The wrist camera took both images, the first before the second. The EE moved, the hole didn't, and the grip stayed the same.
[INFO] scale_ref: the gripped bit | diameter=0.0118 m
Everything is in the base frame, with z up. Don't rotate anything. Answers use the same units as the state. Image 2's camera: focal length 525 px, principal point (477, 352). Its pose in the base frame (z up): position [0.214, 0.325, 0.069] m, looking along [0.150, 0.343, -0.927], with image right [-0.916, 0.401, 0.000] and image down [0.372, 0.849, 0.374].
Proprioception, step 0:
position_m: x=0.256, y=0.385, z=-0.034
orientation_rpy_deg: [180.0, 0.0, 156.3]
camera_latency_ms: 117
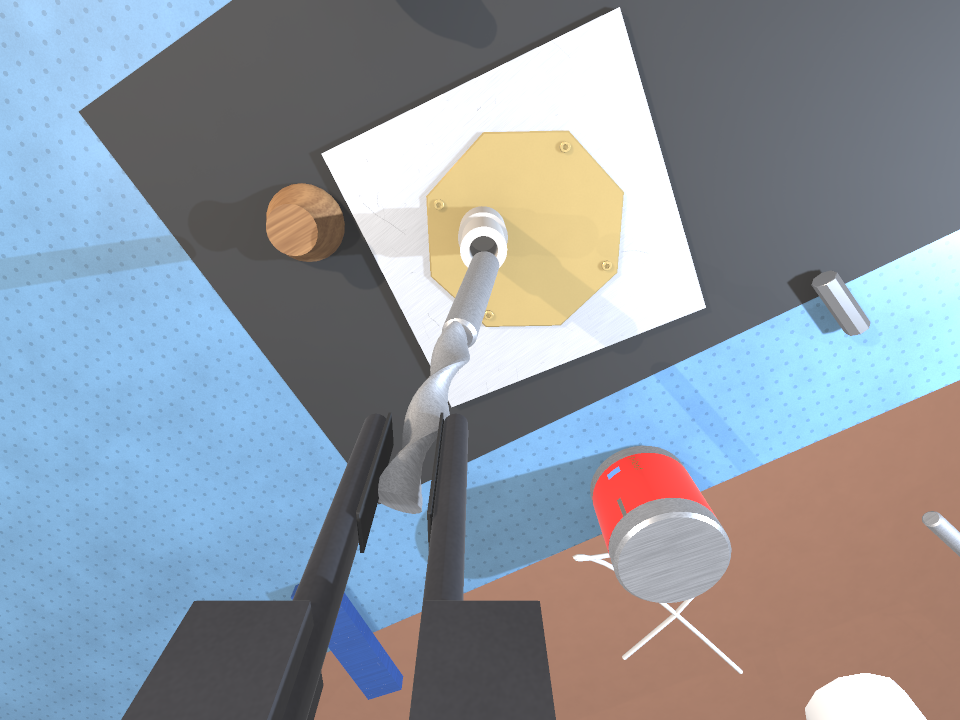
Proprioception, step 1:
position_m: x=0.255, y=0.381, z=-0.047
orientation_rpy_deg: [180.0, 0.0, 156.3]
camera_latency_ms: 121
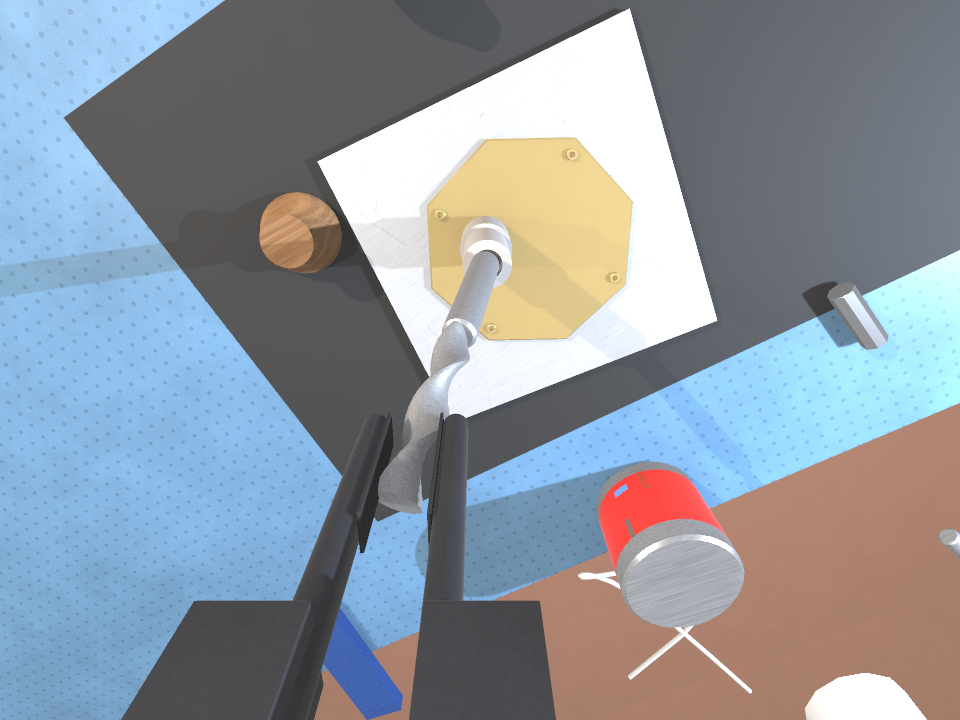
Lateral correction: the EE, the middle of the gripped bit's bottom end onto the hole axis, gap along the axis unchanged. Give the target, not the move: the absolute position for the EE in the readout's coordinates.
x=0.255, y=0.382, z=-0.047

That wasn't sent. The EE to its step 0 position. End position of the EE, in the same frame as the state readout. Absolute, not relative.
x=0.256, y=0.385, z=-0.034
